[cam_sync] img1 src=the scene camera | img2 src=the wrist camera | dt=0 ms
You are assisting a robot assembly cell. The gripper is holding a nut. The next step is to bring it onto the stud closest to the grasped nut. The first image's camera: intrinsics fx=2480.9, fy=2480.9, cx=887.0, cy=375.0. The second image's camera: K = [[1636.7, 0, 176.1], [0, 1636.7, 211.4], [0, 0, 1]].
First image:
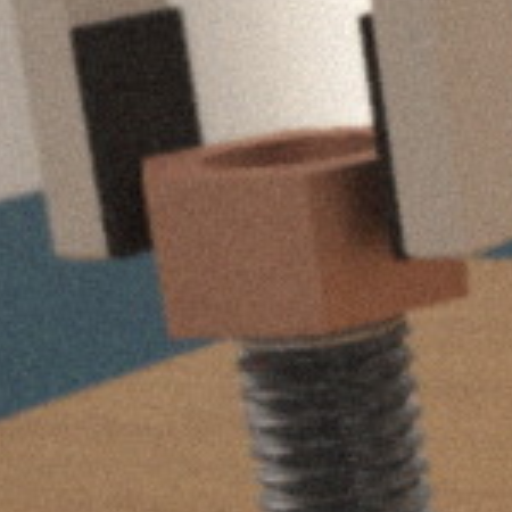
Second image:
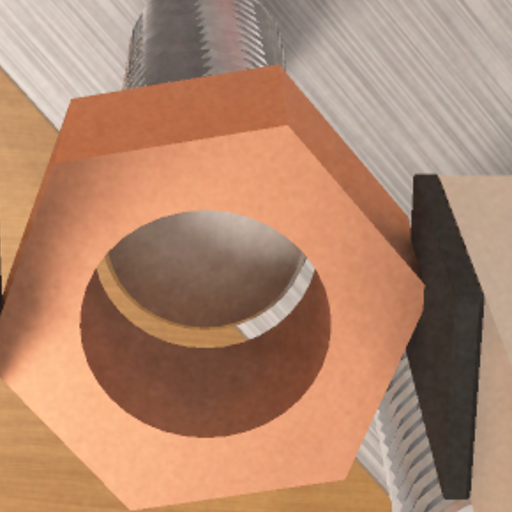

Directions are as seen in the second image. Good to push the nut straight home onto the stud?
Yes. It's lined up and straight, so slide it straight on.
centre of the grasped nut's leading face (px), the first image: [316, 301]
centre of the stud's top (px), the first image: [319, 318]
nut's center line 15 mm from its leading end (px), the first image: [299, 191]
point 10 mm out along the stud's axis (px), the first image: [308, 245]
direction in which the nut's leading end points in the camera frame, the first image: [0.09, 0.96, 0.25]
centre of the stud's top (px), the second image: [204, 238]
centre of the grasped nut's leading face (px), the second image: [205, 246]
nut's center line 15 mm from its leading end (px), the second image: [205, 304]
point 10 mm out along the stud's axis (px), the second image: [204, 275]
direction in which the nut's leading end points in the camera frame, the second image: [0.02, -0.37, 0.93]
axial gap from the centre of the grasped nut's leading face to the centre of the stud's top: 2.3 mm
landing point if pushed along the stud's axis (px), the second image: [205, 238]
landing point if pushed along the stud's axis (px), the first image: [319, 318]
